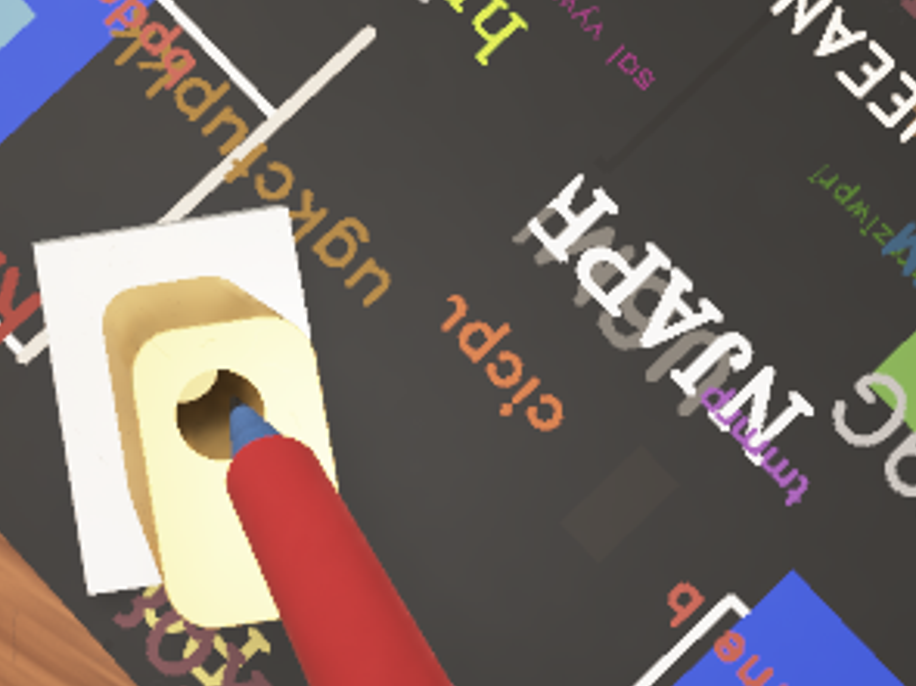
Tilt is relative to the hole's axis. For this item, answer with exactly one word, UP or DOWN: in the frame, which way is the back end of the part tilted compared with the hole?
DOWN
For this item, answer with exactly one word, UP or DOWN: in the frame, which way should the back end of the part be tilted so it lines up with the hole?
UP
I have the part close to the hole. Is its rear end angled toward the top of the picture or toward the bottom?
Bottom
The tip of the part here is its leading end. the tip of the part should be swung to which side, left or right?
right
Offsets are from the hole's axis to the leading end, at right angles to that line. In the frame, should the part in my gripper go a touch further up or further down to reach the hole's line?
down
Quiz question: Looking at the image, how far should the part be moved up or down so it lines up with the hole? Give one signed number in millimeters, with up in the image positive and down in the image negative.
-5.4 mm
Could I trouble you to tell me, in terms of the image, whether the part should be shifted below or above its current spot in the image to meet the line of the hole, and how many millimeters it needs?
Below, 5.4 mm
